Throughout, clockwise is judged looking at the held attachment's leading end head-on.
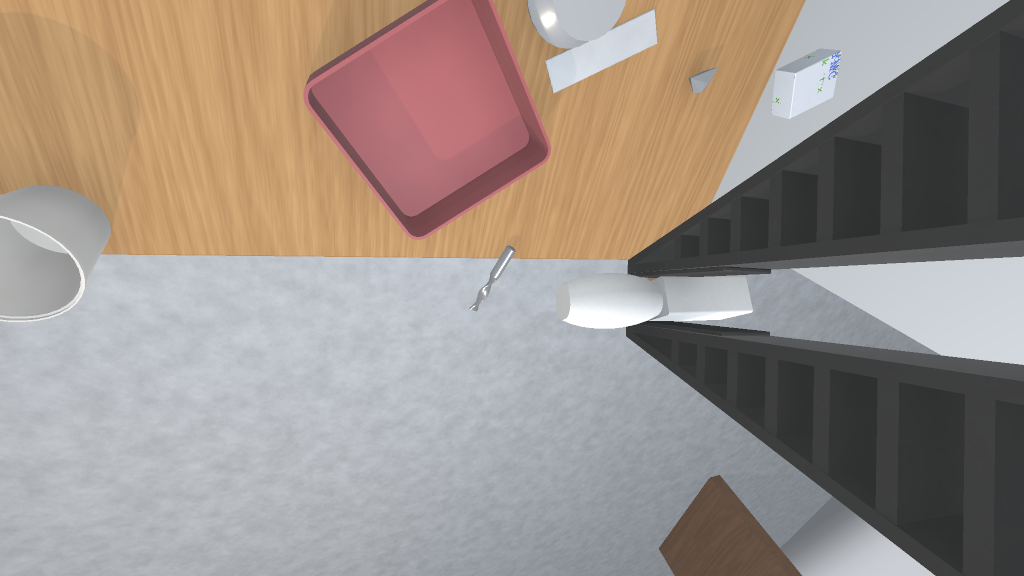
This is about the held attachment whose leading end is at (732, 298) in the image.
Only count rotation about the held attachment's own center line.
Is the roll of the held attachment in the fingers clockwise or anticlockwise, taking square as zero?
Clockwise
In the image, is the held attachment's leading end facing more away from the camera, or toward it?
Away
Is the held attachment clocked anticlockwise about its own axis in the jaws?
No
